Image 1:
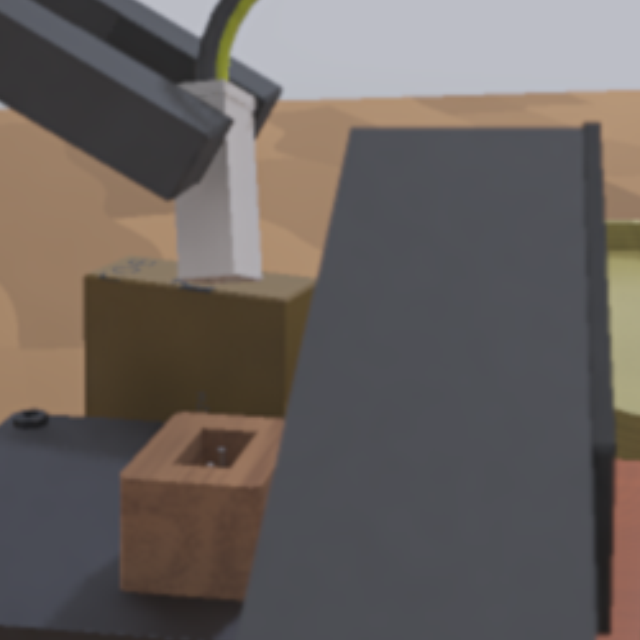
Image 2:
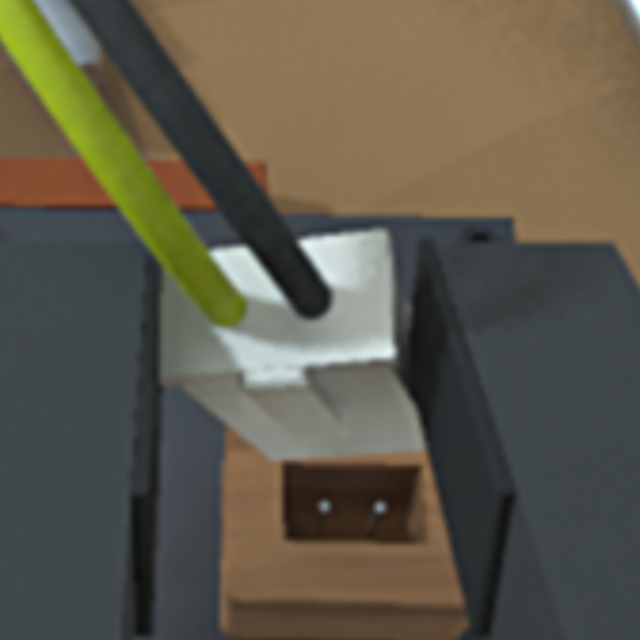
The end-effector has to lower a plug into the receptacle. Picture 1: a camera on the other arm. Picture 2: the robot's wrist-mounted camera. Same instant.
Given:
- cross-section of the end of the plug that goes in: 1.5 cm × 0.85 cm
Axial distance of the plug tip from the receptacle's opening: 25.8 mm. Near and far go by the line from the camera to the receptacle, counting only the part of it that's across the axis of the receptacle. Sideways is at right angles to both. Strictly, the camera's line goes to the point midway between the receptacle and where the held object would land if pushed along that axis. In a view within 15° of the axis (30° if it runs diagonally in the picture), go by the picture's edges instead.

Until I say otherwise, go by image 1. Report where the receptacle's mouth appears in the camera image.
[216, 447]

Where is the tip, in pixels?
[221, 280]

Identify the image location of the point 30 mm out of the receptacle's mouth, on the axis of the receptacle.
[216, 258]

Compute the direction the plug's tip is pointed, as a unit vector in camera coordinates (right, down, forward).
[0.08, 0.99, -0.15]

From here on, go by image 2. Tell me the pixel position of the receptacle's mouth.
[354, 502]

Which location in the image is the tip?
[352, 408]

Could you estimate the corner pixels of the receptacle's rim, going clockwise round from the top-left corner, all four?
[281, 461], [422, 464], [429, 545], [283, 541]

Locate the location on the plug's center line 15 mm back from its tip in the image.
[316, 362]

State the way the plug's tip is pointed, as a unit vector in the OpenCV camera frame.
[0.31, 0.36, 0.88]

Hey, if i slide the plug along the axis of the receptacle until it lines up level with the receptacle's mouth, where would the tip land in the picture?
[325, 503]

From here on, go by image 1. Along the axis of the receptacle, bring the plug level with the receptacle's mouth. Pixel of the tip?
[220, 440]

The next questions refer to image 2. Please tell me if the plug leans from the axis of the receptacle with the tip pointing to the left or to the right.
Right

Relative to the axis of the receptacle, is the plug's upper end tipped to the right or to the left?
Left

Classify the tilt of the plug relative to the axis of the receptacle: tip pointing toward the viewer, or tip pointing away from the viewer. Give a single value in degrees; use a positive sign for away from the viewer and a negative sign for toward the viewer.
+14

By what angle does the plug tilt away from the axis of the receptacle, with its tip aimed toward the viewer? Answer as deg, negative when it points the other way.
-14

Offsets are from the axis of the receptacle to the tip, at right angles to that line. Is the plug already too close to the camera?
Yes

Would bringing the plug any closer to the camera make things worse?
Yes

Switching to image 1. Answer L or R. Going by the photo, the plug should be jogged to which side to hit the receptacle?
L
